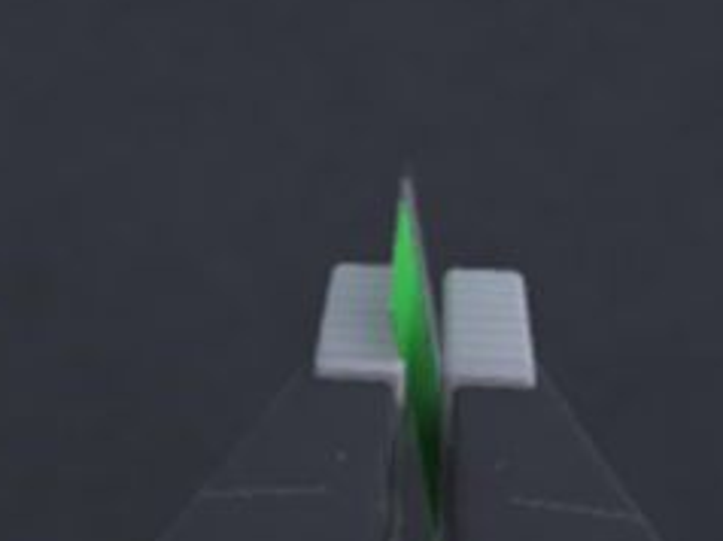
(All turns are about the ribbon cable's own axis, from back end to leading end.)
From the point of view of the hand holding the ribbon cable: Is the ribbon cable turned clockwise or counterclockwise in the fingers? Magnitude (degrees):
counterclockwise, 11°
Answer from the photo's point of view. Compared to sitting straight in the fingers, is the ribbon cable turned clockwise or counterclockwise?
counterclockwise
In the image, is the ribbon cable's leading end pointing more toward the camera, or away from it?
away
